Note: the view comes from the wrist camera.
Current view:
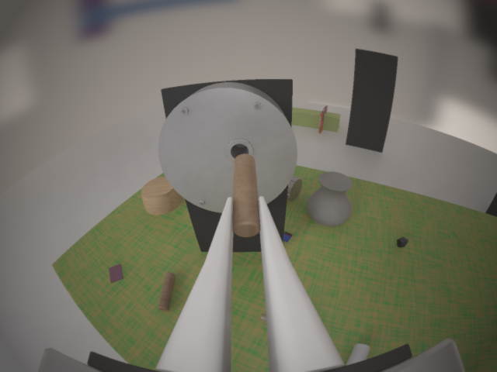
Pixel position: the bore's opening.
[239, 152]
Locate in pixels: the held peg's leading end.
[244, 161]
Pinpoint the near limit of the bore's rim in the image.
[240, 143]
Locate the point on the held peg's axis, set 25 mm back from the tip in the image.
[245, 186]
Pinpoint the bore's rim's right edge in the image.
[248, 152]
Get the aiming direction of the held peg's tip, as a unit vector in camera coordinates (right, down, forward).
[-0.03, -0.72, 0.69]
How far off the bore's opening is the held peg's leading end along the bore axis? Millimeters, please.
29 mm
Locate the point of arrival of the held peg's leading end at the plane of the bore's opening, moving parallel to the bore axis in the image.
[245, 145]
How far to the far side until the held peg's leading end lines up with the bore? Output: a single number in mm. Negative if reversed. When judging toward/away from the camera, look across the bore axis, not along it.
7
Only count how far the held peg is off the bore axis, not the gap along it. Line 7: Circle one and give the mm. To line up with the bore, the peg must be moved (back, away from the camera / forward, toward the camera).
Back, away from the camera, 7 mm
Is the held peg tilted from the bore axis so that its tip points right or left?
Left
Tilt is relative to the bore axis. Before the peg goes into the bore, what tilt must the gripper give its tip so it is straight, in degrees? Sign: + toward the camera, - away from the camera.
-11°
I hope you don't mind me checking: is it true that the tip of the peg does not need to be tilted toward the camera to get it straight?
Yes
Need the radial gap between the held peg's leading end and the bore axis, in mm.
8
